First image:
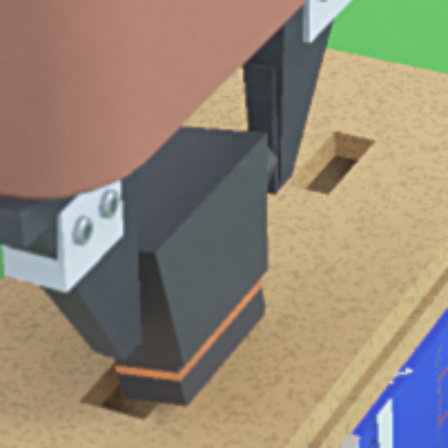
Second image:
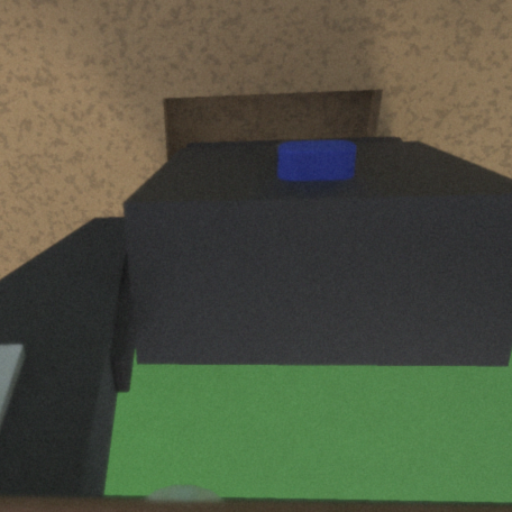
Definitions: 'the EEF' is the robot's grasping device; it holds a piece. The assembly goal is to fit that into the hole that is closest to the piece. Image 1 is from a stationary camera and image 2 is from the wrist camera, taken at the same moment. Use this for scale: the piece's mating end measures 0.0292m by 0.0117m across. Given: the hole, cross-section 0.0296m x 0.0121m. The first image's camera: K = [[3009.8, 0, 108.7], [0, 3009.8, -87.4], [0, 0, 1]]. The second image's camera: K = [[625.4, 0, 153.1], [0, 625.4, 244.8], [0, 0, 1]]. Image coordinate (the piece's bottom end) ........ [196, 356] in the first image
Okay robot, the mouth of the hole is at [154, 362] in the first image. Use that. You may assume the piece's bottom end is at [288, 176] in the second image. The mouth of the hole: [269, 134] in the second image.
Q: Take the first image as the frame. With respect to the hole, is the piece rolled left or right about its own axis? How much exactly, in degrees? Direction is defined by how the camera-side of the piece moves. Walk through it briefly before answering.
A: Across its leading end, its midline runs from [167, 353] to [226, 360]
Matched to the hole, that would run from [167, 353] to [226, 360]
So it's rolled about 0°
Answer: 0 deg

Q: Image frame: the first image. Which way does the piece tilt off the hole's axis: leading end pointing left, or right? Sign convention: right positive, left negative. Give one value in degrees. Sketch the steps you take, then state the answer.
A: Leading end at [196, 356]
30 mm back along its center line: [163, 197]
If it were straight, that would be at [189, 201]
The difference has a component of 25.7 px left
At about 6.26 px/mm, that's 25.7 / 6.26 = 4.1 mm
Its back end leans asin(4.1 / 30) = 8° that way, so its leading end points right
Answer: 8

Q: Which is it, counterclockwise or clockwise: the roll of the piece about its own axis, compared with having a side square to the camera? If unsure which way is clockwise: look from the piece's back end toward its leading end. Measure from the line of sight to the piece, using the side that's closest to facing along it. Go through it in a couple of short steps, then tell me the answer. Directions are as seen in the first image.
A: Across its leading end, its midline runs from [167, 353] to [226, 360]
Square to the camera, that would run from [163, 363] to [229, 349]
So it's rolled about 34° clockwise
Answer: Clockwise

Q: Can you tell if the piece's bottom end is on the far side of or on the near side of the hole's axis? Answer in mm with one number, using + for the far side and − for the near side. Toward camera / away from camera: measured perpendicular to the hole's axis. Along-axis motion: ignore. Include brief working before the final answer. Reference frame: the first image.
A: The first image: leading end at [196, 356], hole at [154, 362]
The second image: leading end at [288, 176], hole at [269, 134]
Let g be the gap along the axis, d the offset away from the first image's camera, and s the offset to the right in the first image
s ≈ 6.9 mm
In the first image it looks 0.5 mm out along the axis: 0.82 g + 0.57 d = 0.5
In the second image it looks 1.6 mm across the axis (right is positive): 0.95 d + 0.32 s = 1.6
Solving: g = 1.1 mm, d = -0.6 mm
Answer: -0.6

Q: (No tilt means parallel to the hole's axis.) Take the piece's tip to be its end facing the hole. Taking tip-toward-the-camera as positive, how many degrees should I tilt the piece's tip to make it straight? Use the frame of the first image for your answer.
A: -4 degrees

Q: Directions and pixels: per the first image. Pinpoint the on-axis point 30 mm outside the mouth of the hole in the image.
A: [145, 207]

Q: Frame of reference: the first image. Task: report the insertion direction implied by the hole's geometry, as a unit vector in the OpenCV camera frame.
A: [0.05, 0.89, 0.45]

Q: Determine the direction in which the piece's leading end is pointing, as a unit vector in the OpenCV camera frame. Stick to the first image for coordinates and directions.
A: [0.19, 0.91, 0.37]

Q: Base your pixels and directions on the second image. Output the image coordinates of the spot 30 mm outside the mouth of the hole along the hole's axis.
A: [291, 260]

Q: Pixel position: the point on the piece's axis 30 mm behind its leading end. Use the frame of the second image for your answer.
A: [319, 277]

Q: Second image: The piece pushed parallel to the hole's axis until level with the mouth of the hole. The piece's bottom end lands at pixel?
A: [287, 173]

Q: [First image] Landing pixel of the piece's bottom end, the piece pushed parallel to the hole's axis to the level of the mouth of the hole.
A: [196, 362]
